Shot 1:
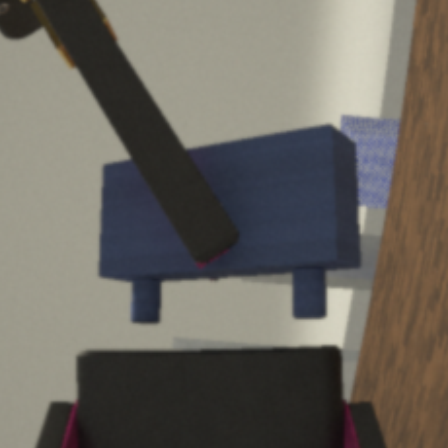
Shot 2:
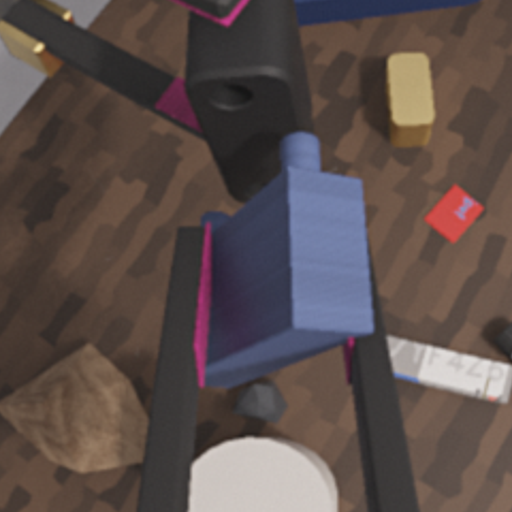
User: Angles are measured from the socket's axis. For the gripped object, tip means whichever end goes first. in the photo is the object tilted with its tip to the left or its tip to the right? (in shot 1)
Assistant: left
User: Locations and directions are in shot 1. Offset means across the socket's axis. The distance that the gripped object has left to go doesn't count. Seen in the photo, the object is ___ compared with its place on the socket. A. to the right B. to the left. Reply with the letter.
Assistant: A
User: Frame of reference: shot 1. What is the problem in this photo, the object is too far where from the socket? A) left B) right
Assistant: B
